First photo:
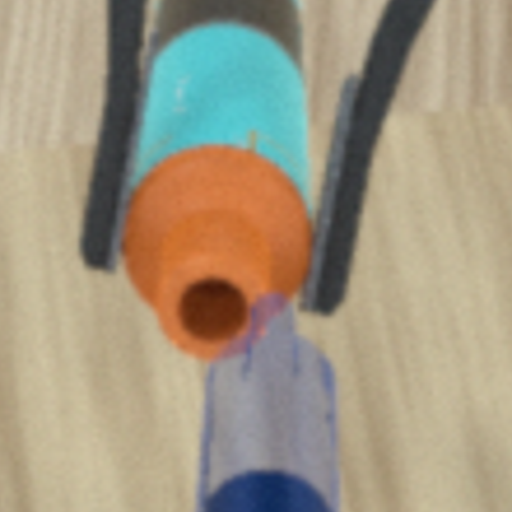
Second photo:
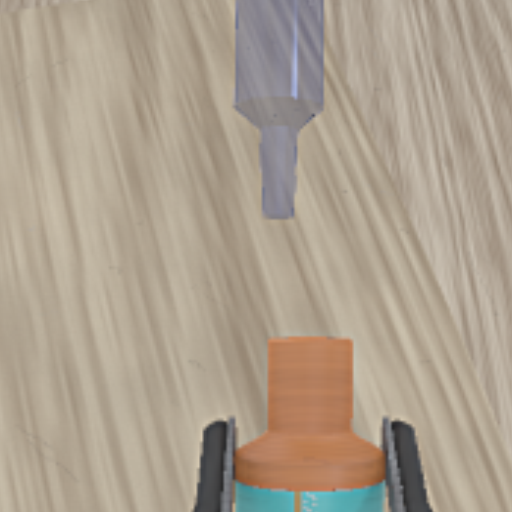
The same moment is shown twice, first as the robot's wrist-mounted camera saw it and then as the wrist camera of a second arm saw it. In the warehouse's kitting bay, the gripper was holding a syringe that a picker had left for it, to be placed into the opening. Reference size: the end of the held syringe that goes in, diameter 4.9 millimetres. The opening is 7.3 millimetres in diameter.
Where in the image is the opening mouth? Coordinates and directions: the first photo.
[213, 310]
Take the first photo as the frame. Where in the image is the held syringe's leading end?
[273, 311]
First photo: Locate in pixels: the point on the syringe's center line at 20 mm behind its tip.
[269, 421]
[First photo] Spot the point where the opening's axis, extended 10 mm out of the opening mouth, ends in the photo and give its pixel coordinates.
[210, 354]
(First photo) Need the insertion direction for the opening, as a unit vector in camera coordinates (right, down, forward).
[0.01, -0.57, 0.82]
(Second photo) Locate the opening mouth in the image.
[310, 338]
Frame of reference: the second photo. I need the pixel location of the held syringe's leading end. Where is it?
[278, 217]
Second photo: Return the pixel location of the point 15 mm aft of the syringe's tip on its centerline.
[279, 102]
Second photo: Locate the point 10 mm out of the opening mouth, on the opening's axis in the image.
[310, 264]
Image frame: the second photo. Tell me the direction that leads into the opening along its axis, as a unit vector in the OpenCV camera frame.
[0.00, 0.99, 0.14]
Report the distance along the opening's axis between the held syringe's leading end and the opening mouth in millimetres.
16 mm
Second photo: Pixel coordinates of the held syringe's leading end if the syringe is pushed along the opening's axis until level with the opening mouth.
[278, 340]
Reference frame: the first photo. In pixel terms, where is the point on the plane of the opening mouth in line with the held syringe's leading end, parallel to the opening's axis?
[272, 243]
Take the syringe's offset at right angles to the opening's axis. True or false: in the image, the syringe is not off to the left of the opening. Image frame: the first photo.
True
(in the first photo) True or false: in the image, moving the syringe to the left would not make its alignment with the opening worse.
True
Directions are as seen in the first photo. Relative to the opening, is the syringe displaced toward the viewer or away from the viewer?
Toward the viewer
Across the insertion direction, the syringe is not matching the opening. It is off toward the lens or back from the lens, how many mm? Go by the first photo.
Toward the lens, 7 mm.
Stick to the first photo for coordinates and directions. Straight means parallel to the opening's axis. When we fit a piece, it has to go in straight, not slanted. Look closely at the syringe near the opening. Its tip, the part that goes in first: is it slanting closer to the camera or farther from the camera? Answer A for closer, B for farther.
A
